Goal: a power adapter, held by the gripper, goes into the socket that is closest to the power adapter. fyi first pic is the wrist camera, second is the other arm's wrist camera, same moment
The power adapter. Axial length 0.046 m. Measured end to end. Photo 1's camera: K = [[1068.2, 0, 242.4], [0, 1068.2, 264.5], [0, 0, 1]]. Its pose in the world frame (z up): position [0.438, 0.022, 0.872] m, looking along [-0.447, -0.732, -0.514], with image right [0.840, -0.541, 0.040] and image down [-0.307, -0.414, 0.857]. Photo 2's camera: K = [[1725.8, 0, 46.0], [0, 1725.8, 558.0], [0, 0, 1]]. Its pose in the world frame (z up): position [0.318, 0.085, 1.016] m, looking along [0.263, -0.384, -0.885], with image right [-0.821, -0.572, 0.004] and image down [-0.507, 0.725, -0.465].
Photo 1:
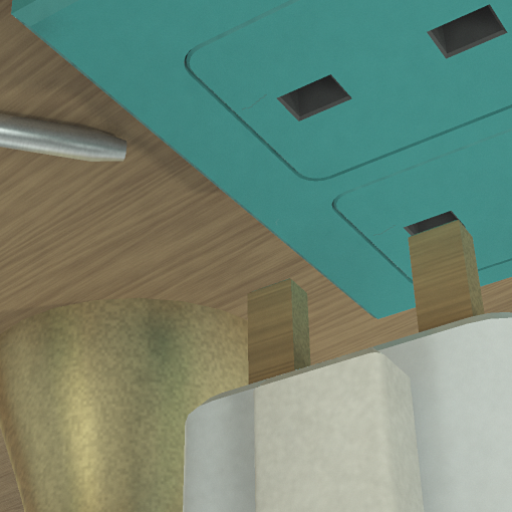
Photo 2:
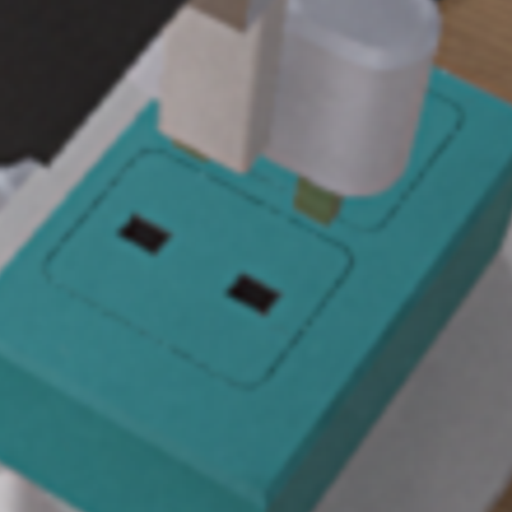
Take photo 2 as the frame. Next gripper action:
Swing the power adapter's rear end 3° away from the camera, pivoting on its leading end. Shift the power adapter 0.71 cm left and 0.32 cm away from the camera. Then push it straight in.
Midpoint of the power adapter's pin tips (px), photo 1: x=355, y=263
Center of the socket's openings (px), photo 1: x=388, y=66
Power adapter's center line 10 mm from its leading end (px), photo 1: x=361, y=335
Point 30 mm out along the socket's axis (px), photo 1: x=416, y=264
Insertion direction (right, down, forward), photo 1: [-0.04, -0.86, 0.51]
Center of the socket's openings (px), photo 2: x=198, y=263
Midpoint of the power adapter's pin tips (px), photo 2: x=255, y=179
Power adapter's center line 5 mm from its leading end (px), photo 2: x=258, y=159
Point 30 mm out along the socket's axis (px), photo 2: x=214, y=144
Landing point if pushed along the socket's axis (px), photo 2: x=237, y=284
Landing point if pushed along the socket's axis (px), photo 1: x=336, y=89

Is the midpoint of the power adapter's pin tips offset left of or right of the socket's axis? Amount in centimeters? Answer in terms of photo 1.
0.71 cm left
